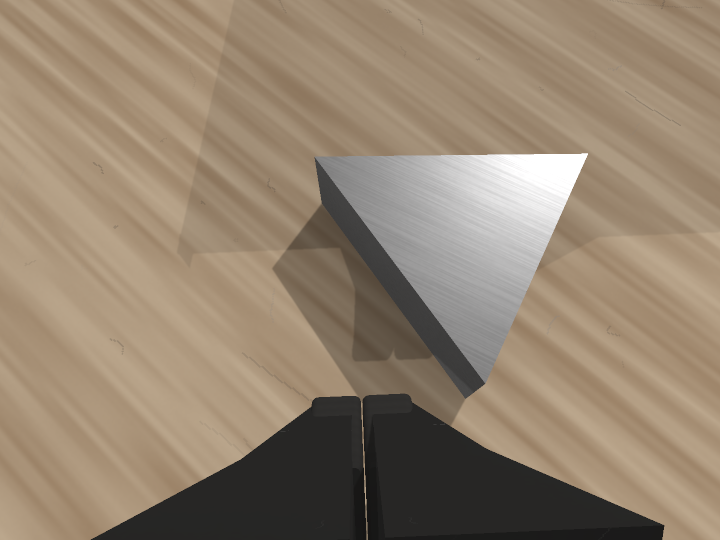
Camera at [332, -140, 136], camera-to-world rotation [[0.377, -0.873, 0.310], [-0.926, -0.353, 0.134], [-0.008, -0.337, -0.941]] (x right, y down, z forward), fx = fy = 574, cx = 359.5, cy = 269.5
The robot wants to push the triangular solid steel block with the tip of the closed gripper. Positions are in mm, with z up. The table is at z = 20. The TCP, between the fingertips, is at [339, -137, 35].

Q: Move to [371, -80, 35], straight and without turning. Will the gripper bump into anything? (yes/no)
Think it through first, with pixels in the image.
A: Path of the gripper's tip: [362, 433] to [158, 167]
Height above the table: 15 mm to 15 mm
Nothing is in the way.
Answer: no

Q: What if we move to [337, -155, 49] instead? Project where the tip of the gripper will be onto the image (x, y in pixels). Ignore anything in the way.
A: [479, 488]

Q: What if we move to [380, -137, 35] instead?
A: [444, 225]

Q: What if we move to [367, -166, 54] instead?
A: [620, 314]

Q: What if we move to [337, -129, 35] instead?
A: [316, 421]

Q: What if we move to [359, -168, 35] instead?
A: [575, 390]

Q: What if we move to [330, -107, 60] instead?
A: [125, 394]
